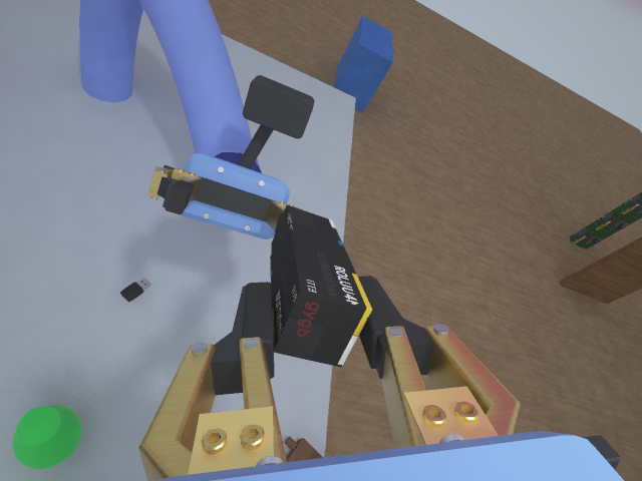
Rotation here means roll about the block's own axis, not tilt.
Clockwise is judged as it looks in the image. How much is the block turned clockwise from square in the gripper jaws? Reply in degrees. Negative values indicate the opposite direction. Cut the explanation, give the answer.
21.6
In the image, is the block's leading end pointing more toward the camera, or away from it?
away
